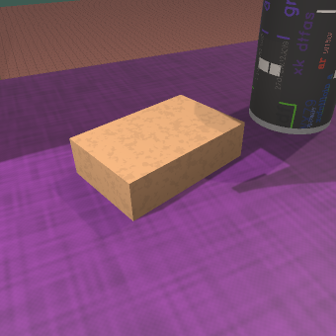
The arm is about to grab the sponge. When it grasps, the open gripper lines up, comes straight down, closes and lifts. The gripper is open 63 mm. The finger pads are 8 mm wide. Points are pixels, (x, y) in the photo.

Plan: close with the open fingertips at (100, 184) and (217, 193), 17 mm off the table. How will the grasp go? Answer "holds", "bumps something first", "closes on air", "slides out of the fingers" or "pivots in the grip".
slides out of the fingers
